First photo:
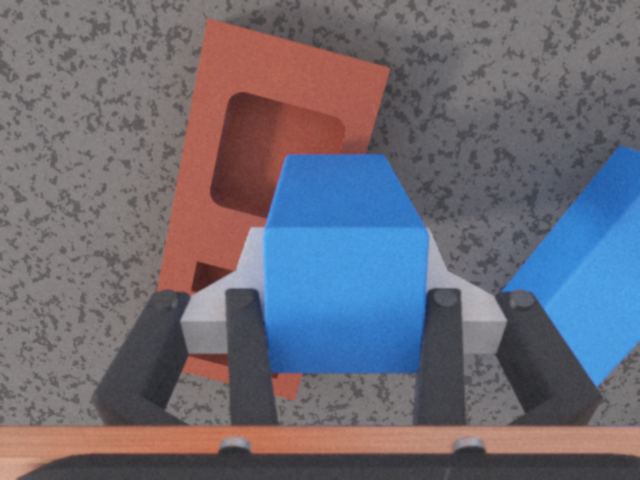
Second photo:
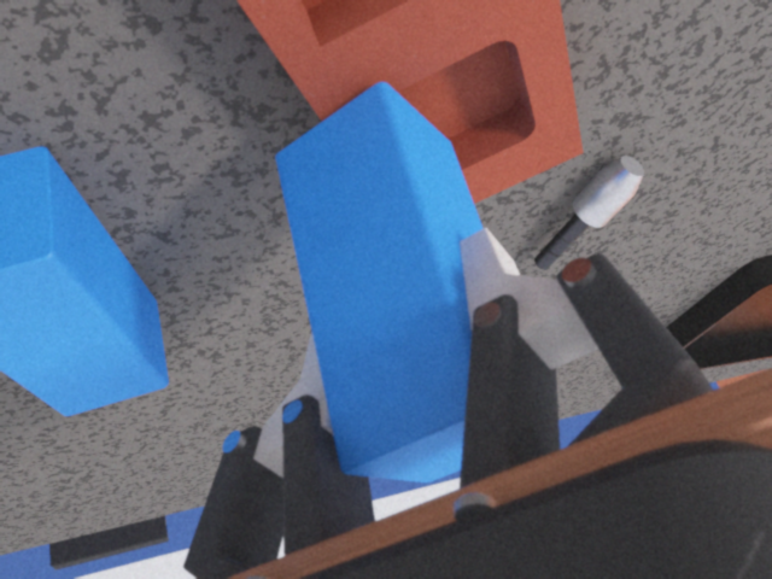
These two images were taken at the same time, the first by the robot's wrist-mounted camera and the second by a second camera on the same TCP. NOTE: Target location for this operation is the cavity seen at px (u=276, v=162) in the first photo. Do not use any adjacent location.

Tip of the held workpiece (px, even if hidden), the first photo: [335, 203]
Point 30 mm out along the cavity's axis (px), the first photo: [260, 185]
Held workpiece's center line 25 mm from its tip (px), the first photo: [337, 229]
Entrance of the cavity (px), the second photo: [454, 123]
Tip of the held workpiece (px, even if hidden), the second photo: [365, 149]
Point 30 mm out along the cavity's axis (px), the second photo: [503, 227]
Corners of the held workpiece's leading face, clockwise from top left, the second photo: [274, 155], [381, 79], [450, 144], [353, 205]
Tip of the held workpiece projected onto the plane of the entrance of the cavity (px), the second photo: [364, 145]
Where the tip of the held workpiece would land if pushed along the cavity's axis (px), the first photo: [335, 202]
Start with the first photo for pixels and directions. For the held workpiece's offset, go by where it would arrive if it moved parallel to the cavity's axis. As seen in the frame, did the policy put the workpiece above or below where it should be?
Below
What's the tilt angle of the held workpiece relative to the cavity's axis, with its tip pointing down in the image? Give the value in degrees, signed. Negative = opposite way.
-1
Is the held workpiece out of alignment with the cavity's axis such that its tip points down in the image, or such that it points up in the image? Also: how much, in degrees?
1° up
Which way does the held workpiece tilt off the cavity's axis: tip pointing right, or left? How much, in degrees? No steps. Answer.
3° left
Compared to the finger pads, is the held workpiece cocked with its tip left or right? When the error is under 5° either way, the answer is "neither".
neither
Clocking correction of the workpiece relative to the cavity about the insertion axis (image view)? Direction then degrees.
CW 15 deg
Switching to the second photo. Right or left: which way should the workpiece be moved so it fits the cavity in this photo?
right
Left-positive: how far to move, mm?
-20.6 mm
